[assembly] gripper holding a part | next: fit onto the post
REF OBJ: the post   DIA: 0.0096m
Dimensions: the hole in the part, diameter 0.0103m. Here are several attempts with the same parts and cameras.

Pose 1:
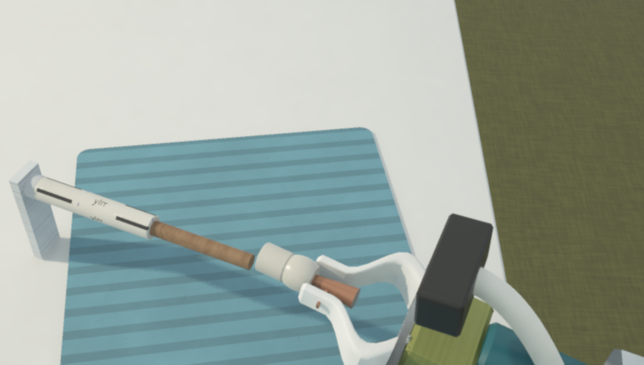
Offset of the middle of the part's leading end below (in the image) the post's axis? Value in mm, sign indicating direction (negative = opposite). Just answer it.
-5.4

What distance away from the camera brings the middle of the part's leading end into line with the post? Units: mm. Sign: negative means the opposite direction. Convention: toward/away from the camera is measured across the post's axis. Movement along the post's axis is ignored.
3.7

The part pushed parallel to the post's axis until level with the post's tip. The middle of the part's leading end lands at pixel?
(252, 252)

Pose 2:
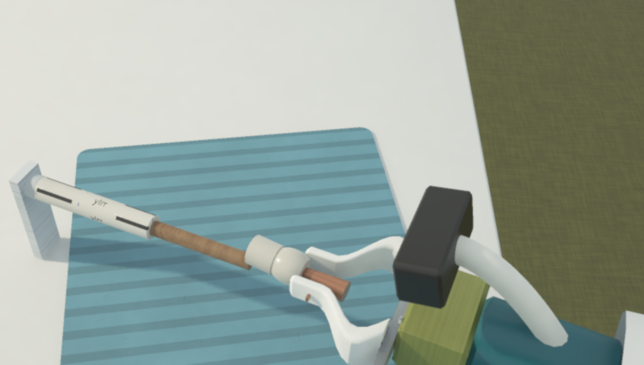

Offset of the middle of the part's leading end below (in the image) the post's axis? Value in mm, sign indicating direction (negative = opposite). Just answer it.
-7.4

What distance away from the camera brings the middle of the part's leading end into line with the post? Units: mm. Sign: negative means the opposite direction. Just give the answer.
10.7

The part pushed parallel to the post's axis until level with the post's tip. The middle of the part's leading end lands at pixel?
(250, 248)

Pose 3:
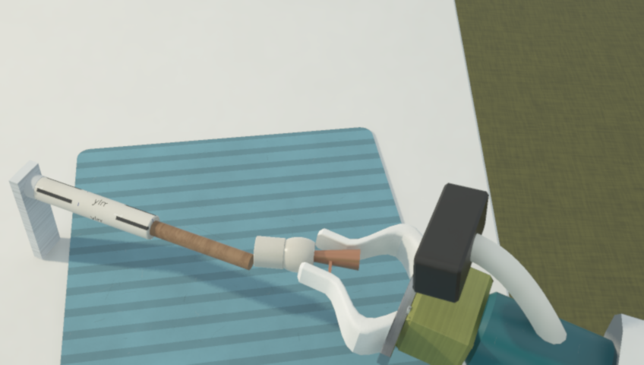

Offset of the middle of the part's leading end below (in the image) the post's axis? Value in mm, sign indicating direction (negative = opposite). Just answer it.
-6.7

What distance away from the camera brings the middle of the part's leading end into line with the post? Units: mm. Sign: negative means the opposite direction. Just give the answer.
8.2

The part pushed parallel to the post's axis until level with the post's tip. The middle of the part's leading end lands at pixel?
(251, 249)

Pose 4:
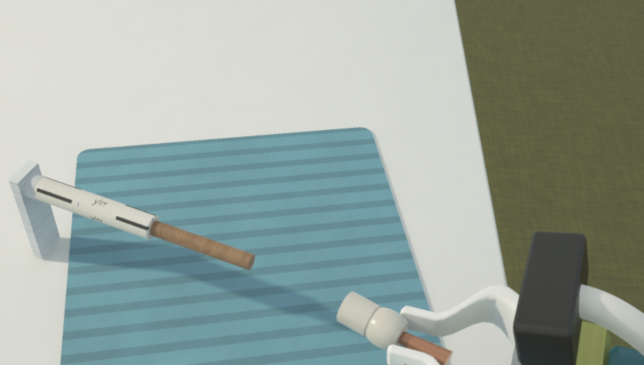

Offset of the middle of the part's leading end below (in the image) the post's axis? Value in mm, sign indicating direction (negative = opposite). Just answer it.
5.4

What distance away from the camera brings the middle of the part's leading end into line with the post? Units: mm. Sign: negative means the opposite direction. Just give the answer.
28.7

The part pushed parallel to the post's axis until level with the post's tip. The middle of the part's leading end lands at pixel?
(233, 266)

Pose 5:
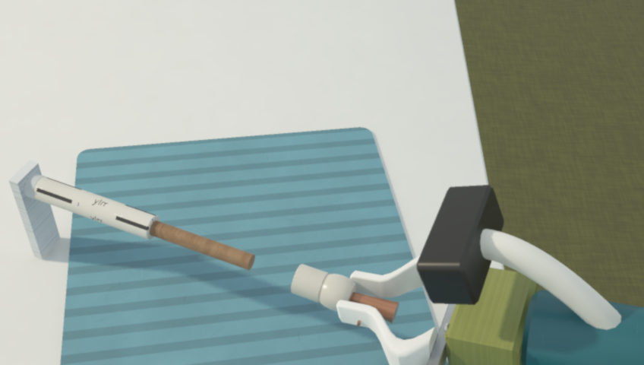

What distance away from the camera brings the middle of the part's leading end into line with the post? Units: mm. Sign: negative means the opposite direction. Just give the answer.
0.0

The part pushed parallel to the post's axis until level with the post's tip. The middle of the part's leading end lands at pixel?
(251, 262)

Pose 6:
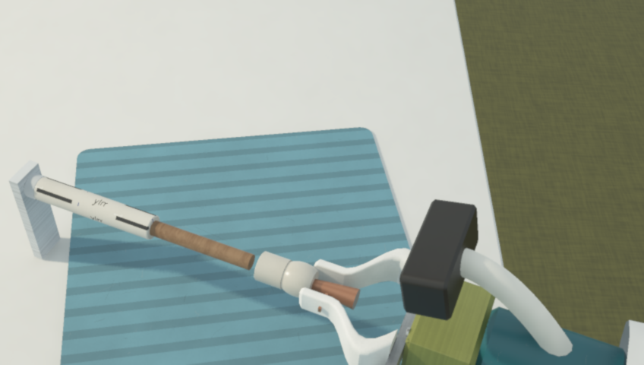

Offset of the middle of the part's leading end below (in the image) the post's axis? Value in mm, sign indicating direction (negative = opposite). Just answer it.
0.0

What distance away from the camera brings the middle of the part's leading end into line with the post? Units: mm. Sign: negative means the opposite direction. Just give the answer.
0.0

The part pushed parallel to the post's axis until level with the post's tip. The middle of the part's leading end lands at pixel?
(251, 262)

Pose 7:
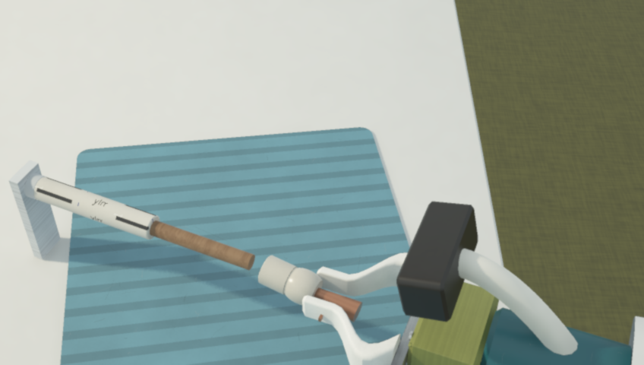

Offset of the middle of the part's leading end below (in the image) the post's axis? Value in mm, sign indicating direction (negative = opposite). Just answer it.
0.9

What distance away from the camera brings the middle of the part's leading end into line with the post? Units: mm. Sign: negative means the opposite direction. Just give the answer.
-1.2

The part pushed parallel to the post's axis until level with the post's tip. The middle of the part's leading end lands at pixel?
(251, 264)

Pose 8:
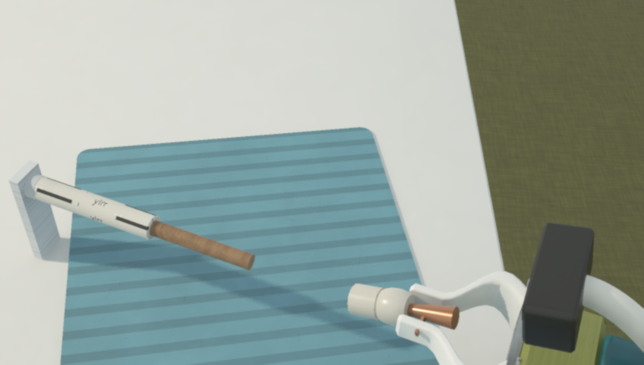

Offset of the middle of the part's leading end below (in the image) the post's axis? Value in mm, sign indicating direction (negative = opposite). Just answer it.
0.1

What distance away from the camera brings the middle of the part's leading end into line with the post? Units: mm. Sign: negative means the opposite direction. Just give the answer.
-0.1

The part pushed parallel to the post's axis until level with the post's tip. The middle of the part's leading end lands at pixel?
(251, 262)
